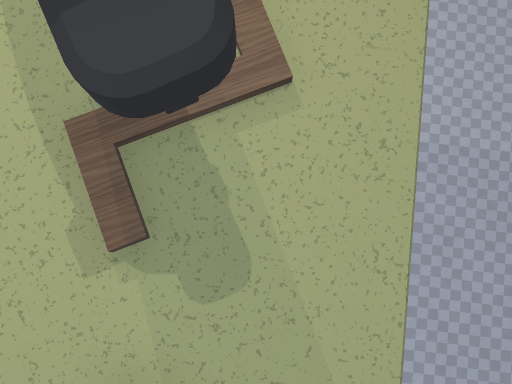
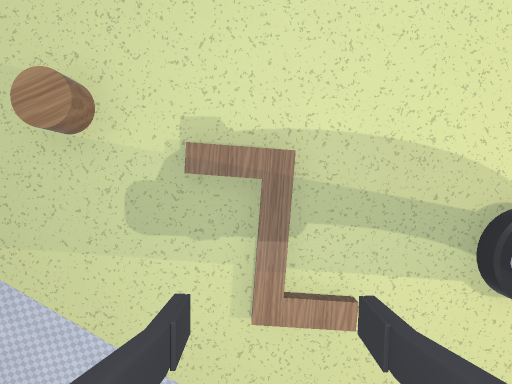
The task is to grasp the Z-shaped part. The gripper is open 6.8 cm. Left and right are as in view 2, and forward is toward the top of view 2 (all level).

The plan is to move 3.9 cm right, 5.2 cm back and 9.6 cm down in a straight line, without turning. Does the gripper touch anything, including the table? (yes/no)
no
